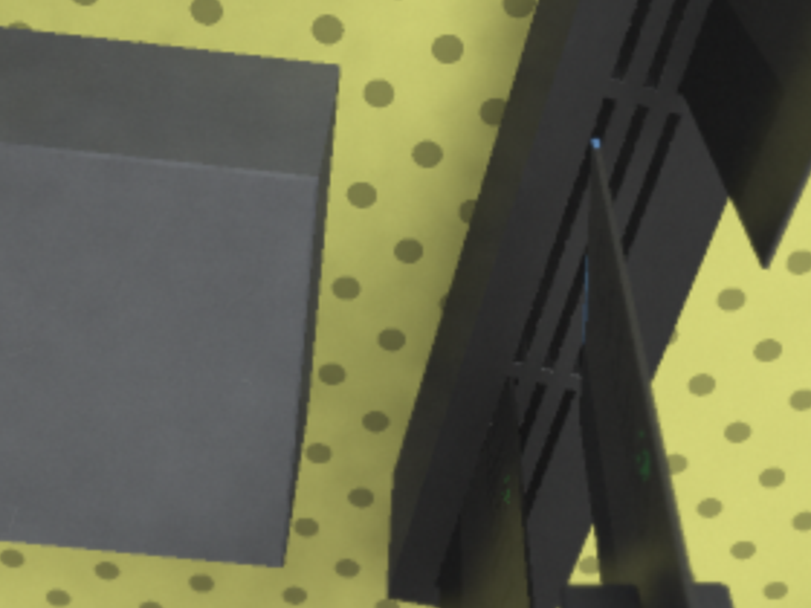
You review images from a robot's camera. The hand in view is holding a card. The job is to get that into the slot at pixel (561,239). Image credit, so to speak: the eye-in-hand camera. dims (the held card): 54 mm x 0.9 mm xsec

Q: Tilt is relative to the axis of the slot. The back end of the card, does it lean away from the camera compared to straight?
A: Yes
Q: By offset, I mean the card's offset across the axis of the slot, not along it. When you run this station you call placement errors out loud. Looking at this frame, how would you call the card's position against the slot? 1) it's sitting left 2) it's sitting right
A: 2
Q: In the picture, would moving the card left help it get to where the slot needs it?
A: Yes
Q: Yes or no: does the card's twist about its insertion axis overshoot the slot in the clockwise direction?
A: No
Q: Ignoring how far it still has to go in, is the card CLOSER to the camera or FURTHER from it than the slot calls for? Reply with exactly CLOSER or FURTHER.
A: CLOSER
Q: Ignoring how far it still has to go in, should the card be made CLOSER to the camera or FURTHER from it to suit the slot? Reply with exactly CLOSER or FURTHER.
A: FURTHER
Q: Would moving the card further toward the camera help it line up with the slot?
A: No
